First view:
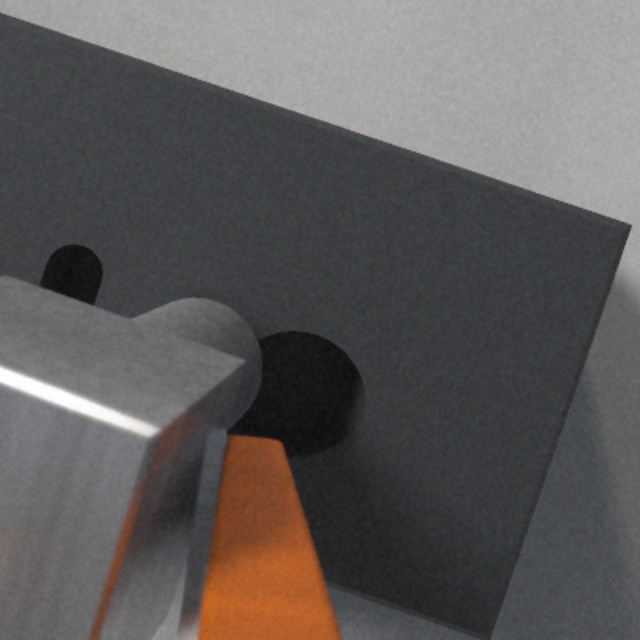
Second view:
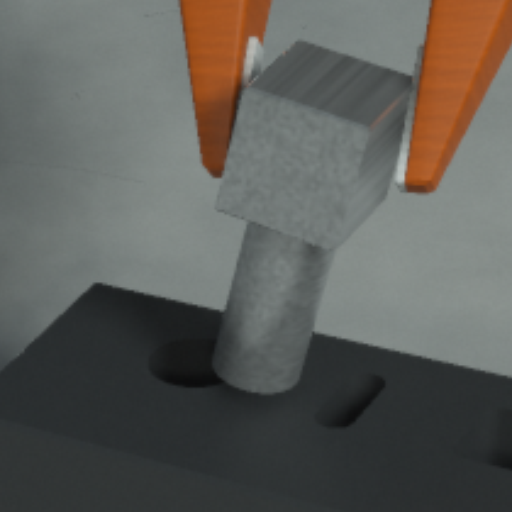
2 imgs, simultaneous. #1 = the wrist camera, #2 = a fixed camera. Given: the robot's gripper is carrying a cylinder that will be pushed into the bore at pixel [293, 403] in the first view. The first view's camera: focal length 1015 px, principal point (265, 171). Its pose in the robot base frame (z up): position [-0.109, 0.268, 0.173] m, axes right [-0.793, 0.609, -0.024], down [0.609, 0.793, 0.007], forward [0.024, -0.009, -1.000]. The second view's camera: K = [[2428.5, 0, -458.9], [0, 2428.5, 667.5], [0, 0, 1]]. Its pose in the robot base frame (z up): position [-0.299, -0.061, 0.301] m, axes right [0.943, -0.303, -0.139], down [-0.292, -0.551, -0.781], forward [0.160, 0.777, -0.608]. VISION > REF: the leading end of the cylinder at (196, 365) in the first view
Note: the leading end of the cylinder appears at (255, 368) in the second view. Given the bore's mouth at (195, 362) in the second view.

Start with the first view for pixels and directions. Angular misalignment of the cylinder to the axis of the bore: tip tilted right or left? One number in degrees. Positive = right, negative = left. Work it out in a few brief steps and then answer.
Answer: Tip at (196, 365)
30 mm back along its center line: (107, 426)
If it were straight, that would be at (166, 430)
The difference has a component of 59.5 px left
At about 11.04 px/mm, that's 59.5 / 11.04 = 5.4 mm
Its back end leans asin(5.4 / 30) = 10° that way, so its tip points right
Final answer: 10
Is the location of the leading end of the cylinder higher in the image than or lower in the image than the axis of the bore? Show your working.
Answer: Tip at (196, 365), bore at (293, 403)
Gap along the axis ≈ 2.8 mm
Pushed straight in, it lands at (198, 360)
Its miss has a component of 42.4 px toward the top of the picture
Scale that way ≈ 8.17 px/mm
Offset = 42.4 / 8.17 = 5.2 mm
Final answer: higher
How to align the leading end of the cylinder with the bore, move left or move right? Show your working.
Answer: Tip at (196, 365), bore at (293, 403)
Gap along the axis ≈ 2.8 mm
Pushed straight in, it lands at (198, 360)
Its miss has a component of 94.8 px left
Scale that way ≈ 8.18 px/mm
Offset = 94.8 / 8.18 = 11.6 mm
Final answer: right
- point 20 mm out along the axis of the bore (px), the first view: (294, 449)
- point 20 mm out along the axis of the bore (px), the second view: (198, 269)
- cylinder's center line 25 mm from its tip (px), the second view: (287, 252)
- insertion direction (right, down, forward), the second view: [0.14, 0.78, 0.61]
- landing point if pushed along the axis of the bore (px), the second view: (255, 381)
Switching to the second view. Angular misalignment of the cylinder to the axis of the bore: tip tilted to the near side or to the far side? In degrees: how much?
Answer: 2° to the far side
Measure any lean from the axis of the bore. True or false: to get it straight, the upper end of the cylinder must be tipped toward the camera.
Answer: False
